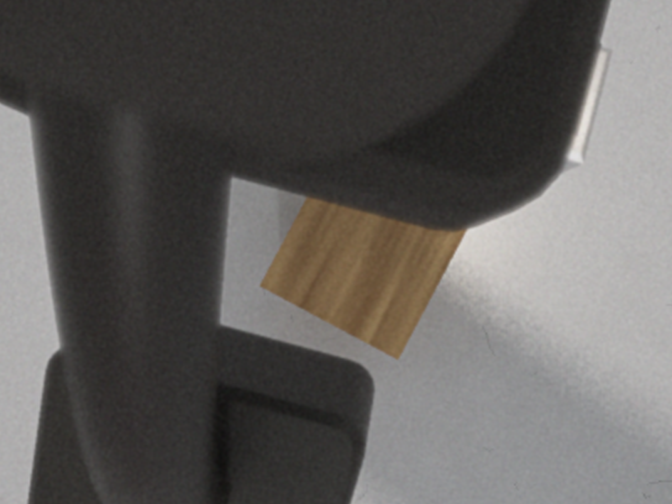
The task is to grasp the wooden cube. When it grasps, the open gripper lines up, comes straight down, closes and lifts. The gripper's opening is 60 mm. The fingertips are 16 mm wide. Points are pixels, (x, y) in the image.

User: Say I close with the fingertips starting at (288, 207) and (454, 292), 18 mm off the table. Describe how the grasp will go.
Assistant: It's held firmly, and lifts cleanly.
